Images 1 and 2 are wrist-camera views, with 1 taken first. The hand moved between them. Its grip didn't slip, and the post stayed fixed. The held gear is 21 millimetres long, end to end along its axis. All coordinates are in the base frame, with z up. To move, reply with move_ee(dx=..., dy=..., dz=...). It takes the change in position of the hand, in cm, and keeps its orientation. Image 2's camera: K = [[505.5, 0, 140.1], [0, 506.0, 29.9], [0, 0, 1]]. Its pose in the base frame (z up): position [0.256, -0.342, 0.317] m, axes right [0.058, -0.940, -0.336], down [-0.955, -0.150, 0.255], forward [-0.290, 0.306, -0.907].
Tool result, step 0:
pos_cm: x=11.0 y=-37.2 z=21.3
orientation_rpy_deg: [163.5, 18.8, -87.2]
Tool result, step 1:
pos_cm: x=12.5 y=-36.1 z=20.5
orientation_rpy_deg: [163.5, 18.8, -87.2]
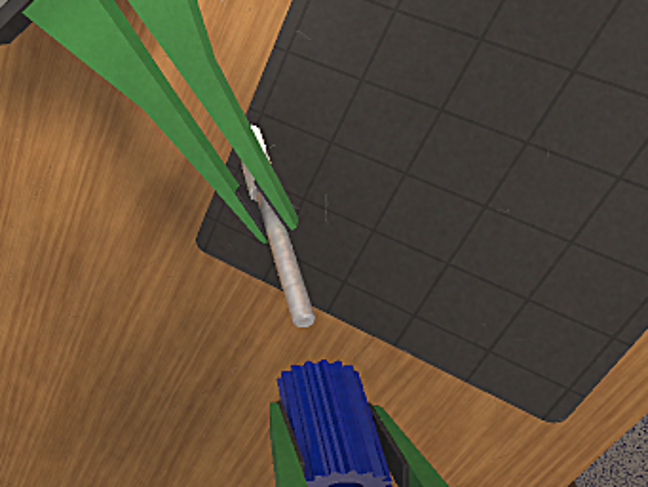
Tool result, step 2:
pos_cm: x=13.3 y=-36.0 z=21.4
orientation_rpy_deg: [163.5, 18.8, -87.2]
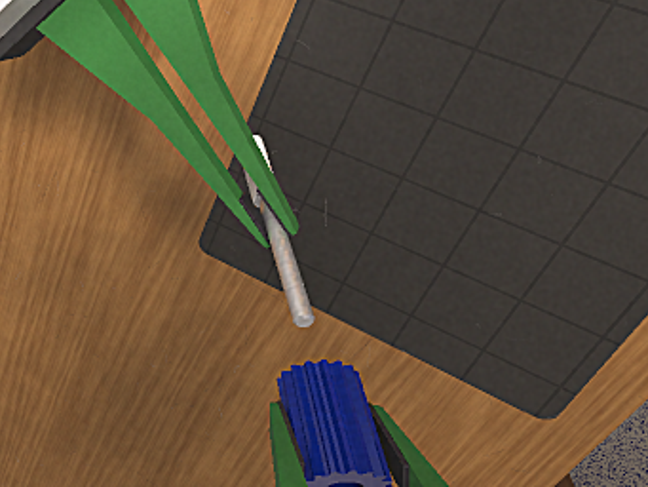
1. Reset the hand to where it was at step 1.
move_ee(dx=-0.8, dy=-0.1, dz=-0.9)
